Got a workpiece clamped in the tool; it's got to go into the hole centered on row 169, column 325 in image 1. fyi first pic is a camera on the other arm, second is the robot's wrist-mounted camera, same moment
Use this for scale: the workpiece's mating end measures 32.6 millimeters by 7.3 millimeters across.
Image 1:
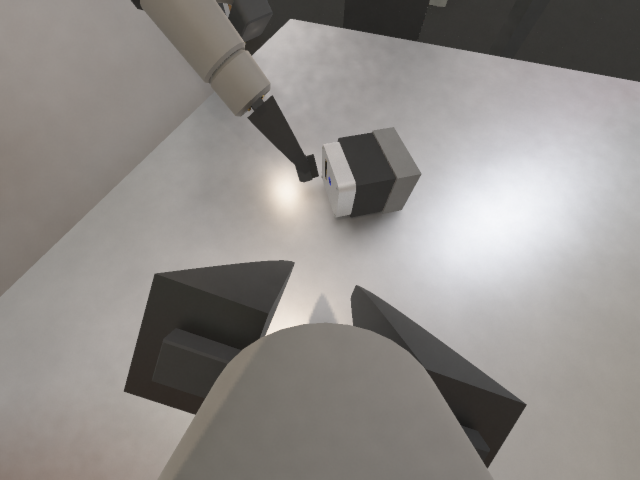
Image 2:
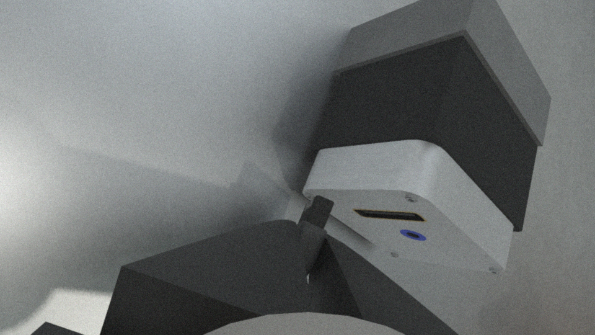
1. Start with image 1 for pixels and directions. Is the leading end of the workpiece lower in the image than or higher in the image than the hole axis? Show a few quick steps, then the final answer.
Leading end at (316, 165), hole at (325, 169)
Gap along the axis ≈ 7.9 mm
Pushed straight in, it lands at (321, 164)
Its miss has a component of 6.1 px toward the top of the picture
Scale that way ≈ 0.74 px/mm
Offset = 6.1 / 0.74 = 8.2 mm
Answer: higher
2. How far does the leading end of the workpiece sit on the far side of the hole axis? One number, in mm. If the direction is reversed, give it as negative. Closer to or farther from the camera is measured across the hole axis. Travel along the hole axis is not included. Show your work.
Image 1: leading end at (316, 165), hole at (325, 169)
Image 2: leading end at (319, 203), hole at (387, 215)
Let g be the gap along the axis, d the offset away from image 1's camera, and s the offset downward in image 1
s ≈ -8.2 mm
In image 1 it looks 13.1 mm out along the axis: 0.98 g + 0.19 d = 13.1
In image 2 it looks -27.2 mm across the axis (right is positive): -1.0 d - 0.08 s = -27.2
Solving: g = 8.0 mm, d = 27.9 mm
Answer: 27.9
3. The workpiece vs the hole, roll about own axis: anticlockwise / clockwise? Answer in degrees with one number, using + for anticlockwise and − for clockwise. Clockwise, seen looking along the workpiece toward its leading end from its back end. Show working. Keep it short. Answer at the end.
Across its leading end, its midline runs from (313, 154) to (318, 176)
Matched to the hole, that would run from (315, 156) to (317, 173)
So it's rolled about 33° anticlockwise
Answer: 33
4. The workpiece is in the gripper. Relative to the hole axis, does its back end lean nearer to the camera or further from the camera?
further
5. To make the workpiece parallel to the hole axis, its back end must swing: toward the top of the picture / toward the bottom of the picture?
up
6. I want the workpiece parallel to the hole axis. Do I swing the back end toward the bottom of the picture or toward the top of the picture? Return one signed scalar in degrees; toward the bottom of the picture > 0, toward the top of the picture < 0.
-6
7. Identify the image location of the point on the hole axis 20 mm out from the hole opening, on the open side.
(311, 172)
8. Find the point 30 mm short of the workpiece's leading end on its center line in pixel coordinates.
(296, 171)
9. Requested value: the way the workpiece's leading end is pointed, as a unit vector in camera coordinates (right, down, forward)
[0.95, -0.30, 0.05]
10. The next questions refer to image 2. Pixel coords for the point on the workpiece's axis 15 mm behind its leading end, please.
(304, 237)
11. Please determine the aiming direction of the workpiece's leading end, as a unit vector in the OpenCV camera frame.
[0.39, -0.89, 0.24]
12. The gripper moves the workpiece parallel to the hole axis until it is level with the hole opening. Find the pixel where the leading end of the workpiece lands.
(325, 186)
